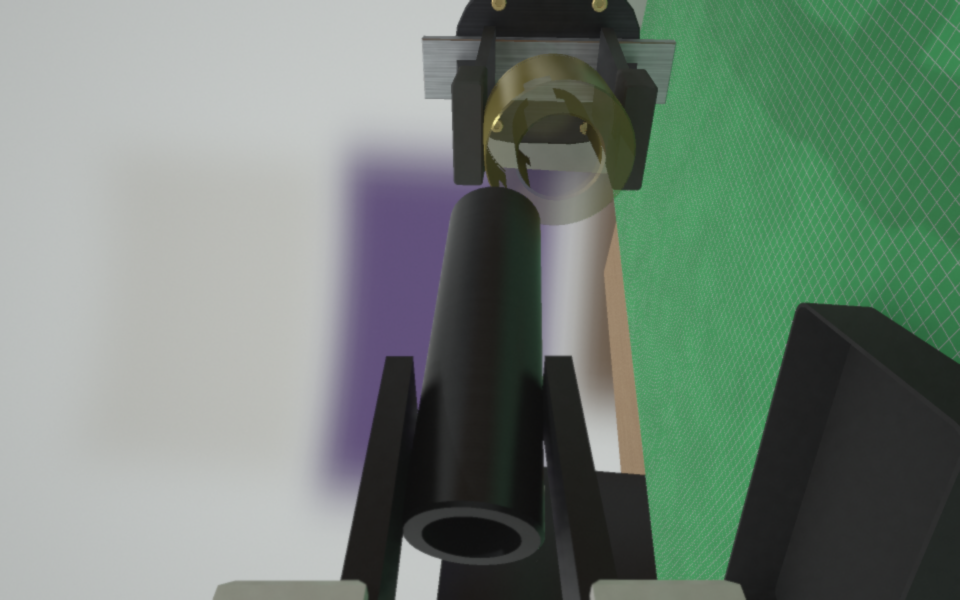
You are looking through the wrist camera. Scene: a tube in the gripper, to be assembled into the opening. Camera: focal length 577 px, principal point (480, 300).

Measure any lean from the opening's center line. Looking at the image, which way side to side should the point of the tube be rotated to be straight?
Left
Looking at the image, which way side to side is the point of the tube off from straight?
Right
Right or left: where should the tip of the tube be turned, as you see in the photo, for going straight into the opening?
left
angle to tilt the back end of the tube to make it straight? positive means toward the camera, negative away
+10°
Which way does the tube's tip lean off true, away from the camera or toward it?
Toward
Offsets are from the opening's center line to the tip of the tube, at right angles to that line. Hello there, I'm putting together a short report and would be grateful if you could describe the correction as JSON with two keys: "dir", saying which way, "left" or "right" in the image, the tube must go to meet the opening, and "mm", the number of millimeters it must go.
{"dir": "right", "mm": 16.2}
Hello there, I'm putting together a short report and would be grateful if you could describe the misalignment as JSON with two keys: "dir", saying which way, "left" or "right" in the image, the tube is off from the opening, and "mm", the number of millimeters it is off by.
{"dir": "left", "mm": 16.2}
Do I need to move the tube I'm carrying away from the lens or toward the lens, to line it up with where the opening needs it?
I need to move it toward the lens.
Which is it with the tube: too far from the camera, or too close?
Too far from the camera, 5.0 mm.
